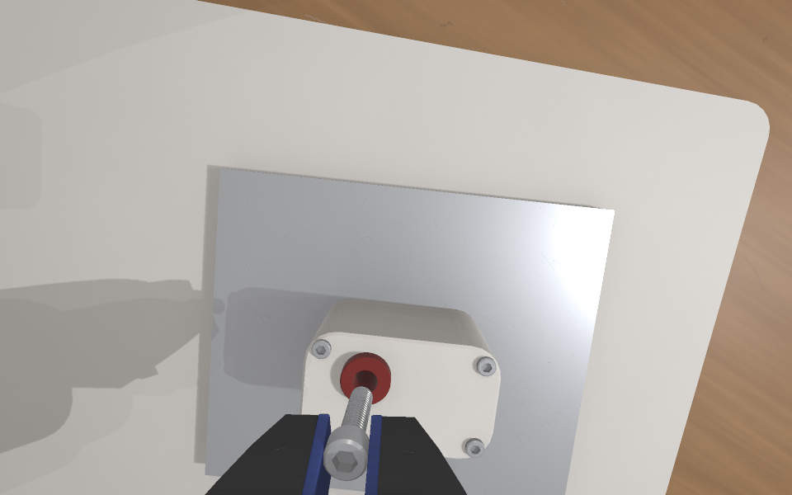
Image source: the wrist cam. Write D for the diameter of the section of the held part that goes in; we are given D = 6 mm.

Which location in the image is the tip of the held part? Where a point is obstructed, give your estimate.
(361, 396)

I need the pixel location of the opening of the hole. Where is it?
(365, 382)

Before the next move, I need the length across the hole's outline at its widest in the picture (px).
25 px

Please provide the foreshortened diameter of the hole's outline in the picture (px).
23 px

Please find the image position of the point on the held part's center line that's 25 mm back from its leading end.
(346, 455)

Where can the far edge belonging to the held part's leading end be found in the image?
(359, 406)

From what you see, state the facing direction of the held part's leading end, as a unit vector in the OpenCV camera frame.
[0.05, -0.15, 0.99]

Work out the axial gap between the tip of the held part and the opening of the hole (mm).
18.4 mm

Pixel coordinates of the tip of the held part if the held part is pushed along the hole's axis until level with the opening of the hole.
(367, 367)

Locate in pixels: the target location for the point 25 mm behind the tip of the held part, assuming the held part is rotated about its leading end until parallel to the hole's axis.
(351, 454)

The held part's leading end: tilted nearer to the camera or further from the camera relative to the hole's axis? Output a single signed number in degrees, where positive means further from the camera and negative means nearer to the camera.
-1

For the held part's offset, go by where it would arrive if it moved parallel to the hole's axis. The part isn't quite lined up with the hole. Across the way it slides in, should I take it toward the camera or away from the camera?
away
